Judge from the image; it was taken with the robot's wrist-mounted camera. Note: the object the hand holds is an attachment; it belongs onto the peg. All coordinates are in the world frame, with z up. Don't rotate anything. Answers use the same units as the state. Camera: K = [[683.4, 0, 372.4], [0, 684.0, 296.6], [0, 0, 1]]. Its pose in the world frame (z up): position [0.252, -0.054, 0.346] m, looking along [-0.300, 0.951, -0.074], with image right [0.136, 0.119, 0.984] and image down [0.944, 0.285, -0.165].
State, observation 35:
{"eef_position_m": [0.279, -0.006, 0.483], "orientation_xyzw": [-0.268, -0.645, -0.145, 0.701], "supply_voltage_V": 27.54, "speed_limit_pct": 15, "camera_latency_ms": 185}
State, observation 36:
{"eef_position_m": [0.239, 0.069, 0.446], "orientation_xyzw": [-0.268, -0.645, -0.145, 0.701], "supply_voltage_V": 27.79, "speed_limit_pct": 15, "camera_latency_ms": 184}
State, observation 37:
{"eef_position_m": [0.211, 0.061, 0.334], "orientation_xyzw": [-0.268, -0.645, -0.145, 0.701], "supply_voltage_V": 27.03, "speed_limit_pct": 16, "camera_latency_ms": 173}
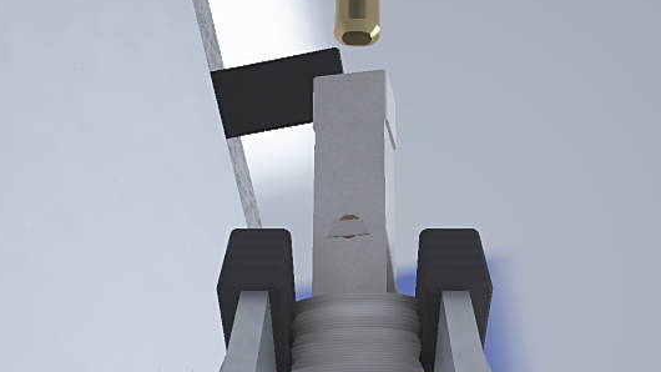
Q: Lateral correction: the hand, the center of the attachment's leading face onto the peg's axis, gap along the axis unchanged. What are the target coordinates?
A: [0.210, 0.056, 0.335]

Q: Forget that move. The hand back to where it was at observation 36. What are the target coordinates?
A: [0.239, 0.069, 0.446]
